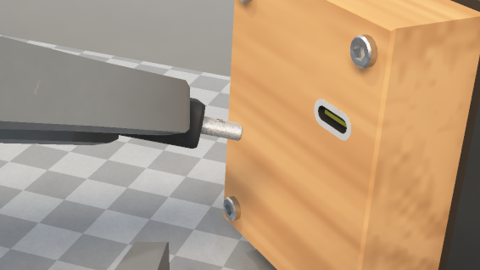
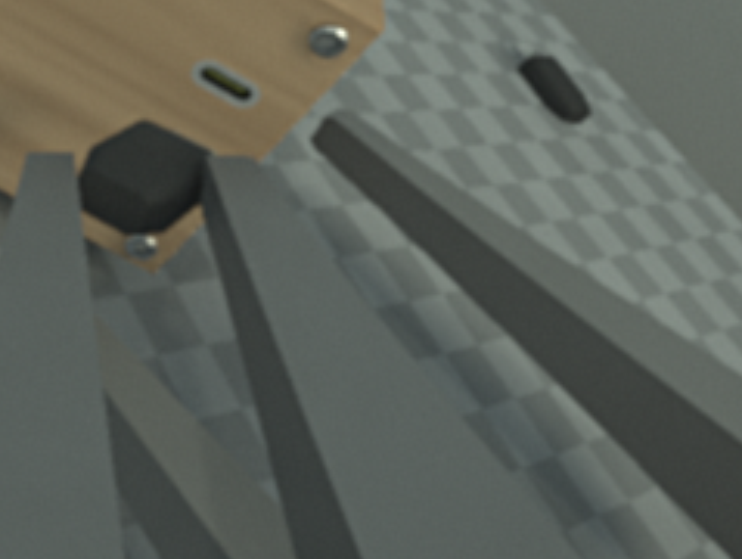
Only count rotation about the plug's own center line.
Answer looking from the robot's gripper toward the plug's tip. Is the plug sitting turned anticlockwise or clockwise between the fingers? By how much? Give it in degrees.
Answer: 18.2 degrees clockwise
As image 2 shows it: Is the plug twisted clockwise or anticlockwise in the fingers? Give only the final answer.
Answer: Clockwise
